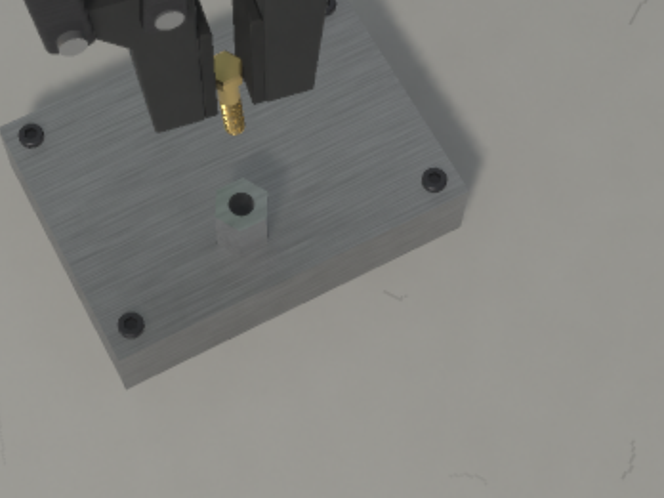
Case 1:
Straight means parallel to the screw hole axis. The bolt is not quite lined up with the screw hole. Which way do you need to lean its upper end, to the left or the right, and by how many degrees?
To the right, 4°
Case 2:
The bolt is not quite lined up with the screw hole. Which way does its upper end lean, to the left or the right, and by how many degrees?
To the left, 4°
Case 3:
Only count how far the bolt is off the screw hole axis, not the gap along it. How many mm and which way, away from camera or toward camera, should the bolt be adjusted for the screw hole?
2 mm toward the camera.
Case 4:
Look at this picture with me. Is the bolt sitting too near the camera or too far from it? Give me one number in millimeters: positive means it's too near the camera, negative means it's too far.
-2 mm
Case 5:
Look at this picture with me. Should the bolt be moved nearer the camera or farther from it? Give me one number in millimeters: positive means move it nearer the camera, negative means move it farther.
+2 mm
